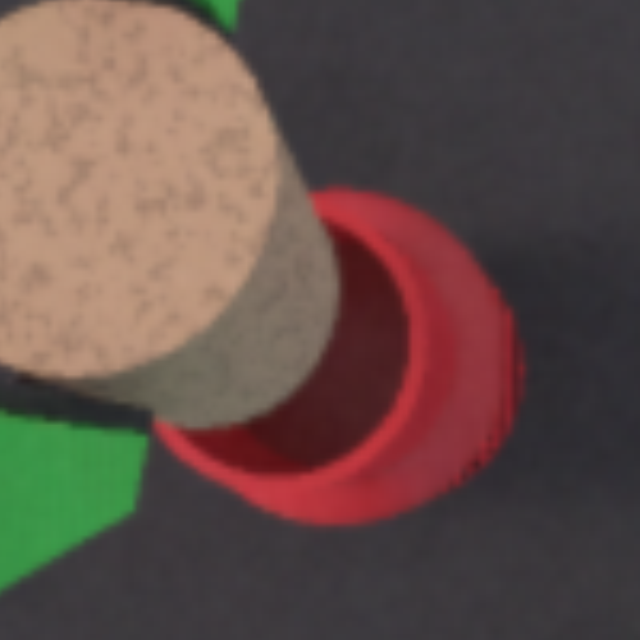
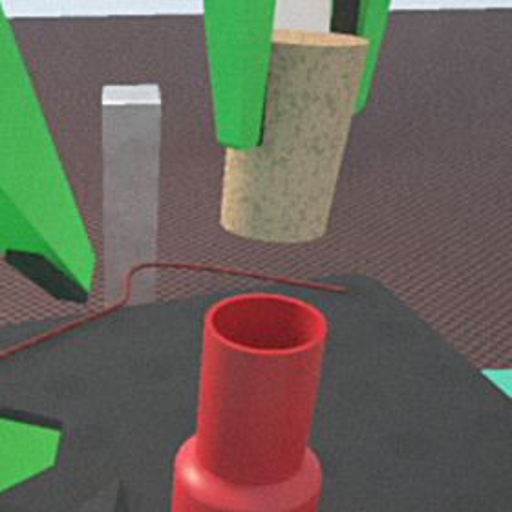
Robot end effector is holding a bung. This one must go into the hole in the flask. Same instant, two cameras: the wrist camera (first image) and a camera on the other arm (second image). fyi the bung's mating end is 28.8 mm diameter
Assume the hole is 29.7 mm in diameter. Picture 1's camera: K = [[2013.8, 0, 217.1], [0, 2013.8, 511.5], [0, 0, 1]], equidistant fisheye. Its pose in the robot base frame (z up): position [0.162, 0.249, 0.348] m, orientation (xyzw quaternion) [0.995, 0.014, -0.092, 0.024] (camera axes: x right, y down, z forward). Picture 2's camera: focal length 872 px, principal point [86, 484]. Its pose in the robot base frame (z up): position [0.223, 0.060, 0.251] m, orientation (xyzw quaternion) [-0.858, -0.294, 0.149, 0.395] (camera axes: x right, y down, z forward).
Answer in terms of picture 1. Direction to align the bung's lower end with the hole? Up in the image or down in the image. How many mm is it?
4.0 mm down
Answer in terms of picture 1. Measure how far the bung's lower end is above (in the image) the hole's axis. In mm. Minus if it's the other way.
4.0
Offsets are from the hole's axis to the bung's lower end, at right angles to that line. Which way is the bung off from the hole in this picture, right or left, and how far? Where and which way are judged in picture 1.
Left, 3.3 mm
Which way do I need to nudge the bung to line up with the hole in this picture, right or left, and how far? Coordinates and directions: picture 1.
Right, 3.3 mm
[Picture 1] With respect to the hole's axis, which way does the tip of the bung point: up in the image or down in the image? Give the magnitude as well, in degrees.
8 deg down
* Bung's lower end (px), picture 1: [202, 292]
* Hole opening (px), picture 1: [276, 342]
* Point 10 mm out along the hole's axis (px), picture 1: [261, 338]
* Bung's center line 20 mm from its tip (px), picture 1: [155, 248]
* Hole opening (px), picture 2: [265, 322]
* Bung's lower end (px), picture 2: [272, 225]
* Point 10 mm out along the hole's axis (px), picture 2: [269, 289]
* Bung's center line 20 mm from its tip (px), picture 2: [284, 146]
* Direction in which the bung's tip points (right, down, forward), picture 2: [-0.04, 0.83, 0.55]
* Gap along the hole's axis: 25.7 mm
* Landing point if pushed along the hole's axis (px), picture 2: [261, 313]
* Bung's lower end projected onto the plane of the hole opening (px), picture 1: [246, 306]
